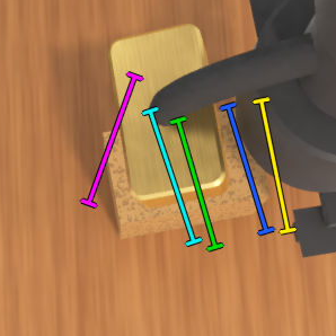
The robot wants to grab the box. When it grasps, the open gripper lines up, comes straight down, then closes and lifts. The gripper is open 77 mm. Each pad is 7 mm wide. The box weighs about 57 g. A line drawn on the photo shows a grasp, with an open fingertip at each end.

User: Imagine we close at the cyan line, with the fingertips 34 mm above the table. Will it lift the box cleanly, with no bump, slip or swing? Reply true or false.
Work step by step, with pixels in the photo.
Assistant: Open fingertips: (150, 111) and (193, 241)
Way in: clear.
The fingers overlap it by 23 mm from their tips.
Width at the pads: 50 mm
Once gripped, the pads press on it about 5° from head-on.
Weight: about 57 g
Center of mass: (182, 175), 6 mm horizontally from the middle of where it's gripped
The pads can hold that.
Answer: true
